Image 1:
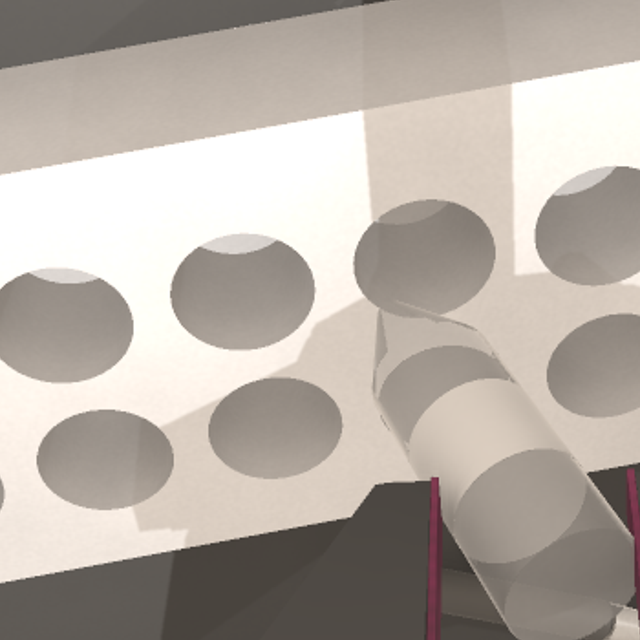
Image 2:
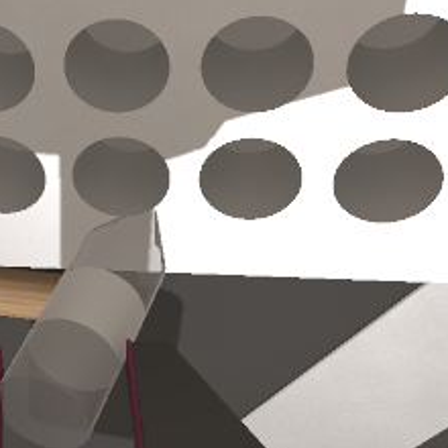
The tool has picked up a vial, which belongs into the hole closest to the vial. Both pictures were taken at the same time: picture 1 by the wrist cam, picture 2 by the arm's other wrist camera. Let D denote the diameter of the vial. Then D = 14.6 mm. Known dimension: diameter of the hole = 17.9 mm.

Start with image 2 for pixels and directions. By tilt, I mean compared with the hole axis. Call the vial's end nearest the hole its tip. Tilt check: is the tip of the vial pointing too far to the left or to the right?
right

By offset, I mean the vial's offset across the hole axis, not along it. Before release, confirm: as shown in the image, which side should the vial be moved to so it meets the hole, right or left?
Left

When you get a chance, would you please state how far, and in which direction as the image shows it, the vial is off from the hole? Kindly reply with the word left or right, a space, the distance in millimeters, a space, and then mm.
right 5.5 mm

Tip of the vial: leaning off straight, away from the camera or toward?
Toward

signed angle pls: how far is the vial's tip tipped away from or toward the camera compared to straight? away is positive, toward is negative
-2°
